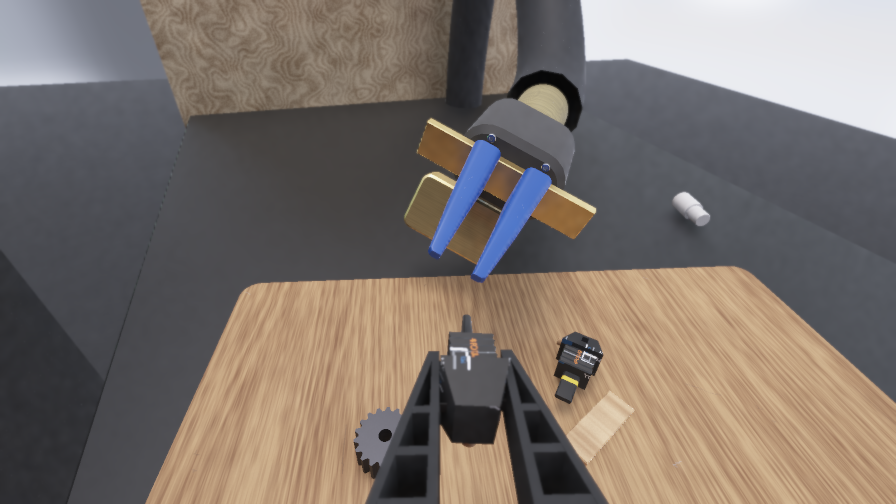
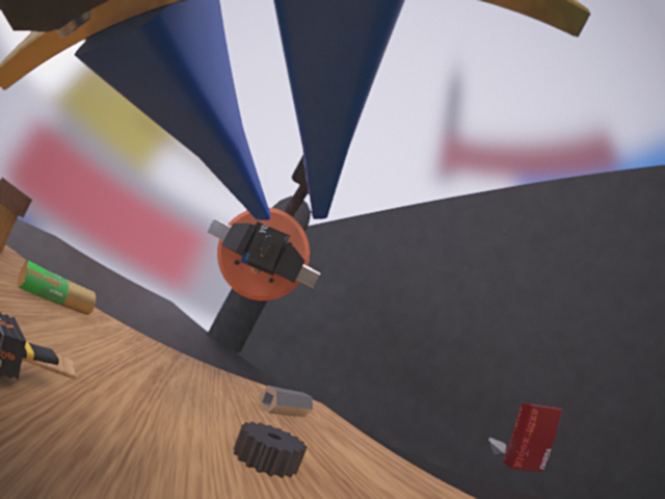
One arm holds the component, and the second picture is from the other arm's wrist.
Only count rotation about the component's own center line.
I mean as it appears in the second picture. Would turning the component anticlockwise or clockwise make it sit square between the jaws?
clockwise

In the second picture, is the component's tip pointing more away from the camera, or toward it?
toward

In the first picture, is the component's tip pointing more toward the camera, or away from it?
away
